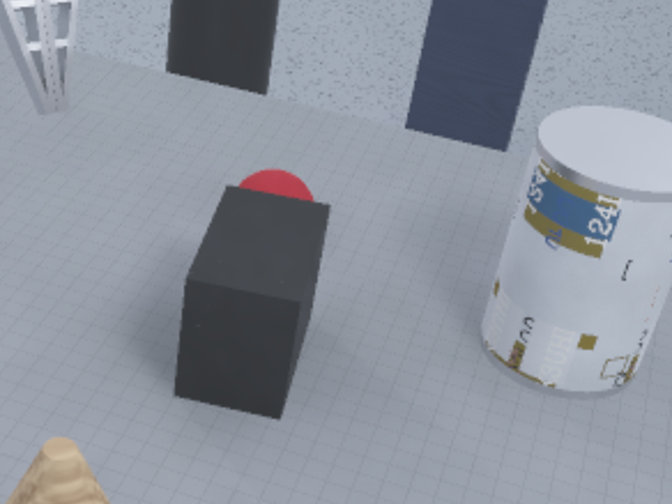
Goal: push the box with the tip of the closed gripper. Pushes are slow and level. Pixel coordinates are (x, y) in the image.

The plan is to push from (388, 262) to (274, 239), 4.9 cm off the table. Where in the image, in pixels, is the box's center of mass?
(253, 299)

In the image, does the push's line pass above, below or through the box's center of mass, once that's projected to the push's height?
Above it

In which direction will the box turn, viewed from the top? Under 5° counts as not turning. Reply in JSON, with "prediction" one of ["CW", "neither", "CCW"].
{"prediction": "CCW"}
